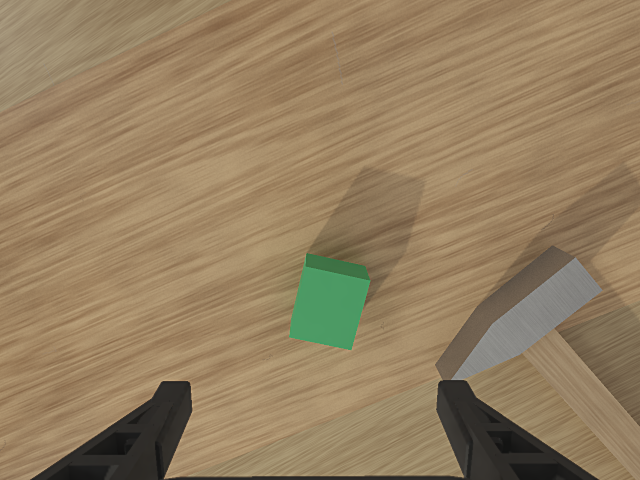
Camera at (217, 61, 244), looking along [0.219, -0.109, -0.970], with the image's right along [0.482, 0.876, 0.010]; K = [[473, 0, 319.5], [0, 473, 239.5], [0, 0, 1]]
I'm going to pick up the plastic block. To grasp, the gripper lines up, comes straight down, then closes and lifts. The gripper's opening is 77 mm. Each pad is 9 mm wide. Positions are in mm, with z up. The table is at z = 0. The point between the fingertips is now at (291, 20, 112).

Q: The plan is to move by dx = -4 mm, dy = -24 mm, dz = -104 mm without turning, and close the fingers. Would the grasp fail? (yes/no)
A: yes

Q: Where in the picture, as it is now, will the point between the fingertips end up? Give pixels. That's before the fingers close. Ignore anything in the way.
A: (271, 300)

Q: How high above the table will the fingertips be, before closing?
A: 9 mm
